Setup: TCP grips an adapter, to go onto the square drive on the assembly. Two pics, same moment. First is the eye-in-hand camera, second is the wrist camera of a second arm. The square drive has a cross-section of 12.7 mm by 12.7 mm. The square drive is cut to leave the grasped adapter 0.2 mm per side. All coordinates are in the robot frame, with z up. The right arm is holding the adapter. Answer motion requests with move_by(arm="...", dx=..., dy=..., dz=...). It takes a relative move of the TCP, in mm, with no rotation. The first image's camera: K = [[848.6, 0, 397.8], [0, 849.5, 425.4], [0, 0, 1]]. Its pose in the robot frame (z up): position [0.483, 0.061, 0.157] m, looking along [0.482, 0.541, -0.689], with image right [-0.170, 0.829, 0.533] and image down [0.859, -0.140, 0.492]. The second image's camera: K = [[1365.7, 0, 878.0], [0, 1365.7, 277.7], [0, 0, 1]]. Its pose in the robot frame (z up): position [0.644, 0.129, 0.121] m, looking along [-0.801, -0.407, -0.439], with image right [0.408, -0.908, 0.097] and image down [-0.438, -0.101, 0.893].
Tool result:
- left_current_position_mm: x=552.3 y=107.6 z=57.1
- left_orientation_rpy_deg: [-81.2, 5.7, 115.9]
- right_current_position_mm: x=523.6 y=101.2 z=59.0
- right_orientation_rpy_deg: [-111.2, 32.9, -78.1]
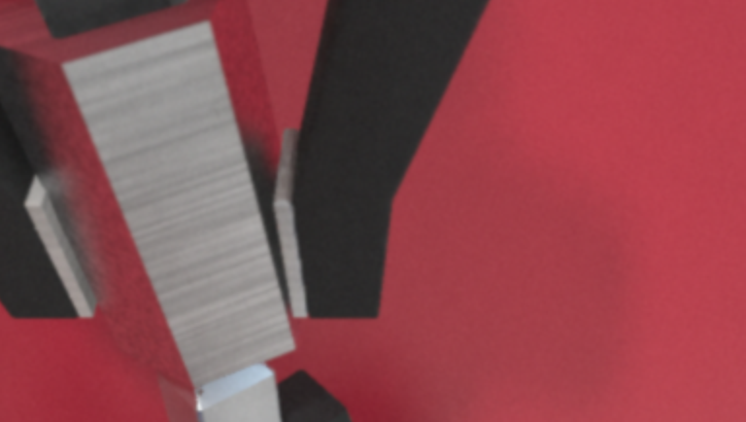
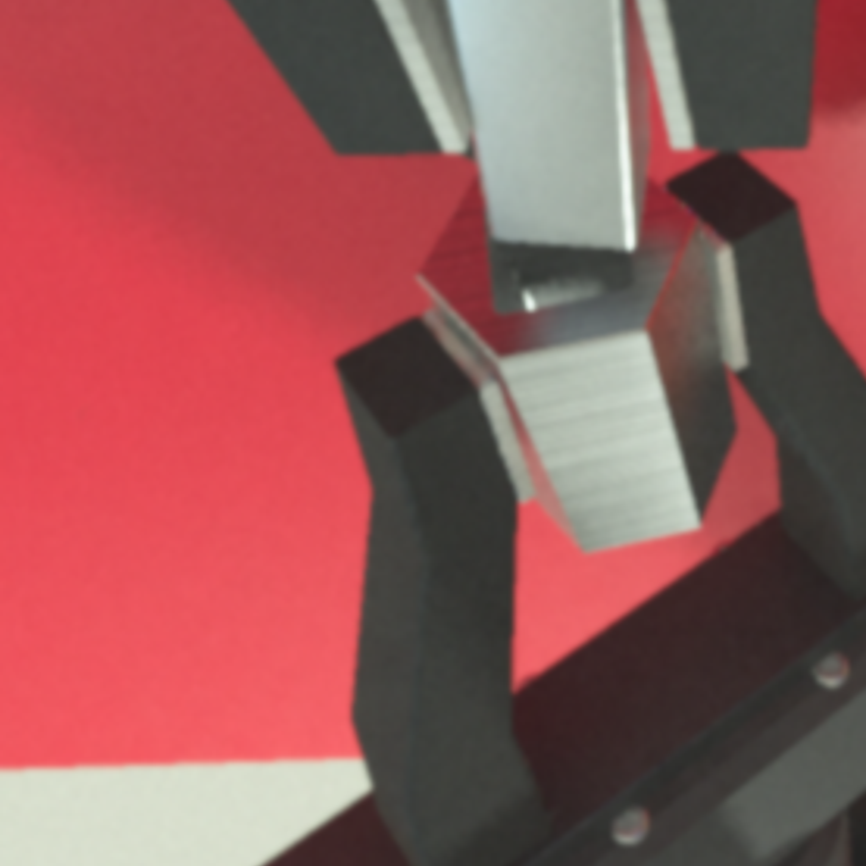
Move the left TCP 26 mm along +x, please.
move_by(arm="left", dx=26.0, dy=0.0, dz=0.0)

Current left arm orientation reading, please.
[-81.2, 5.7, 115.9]

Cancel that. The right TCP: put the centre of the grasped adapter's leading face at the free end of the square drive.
move_by(arm="right", dx=6.8, dy=0.0, dz=-1.2)
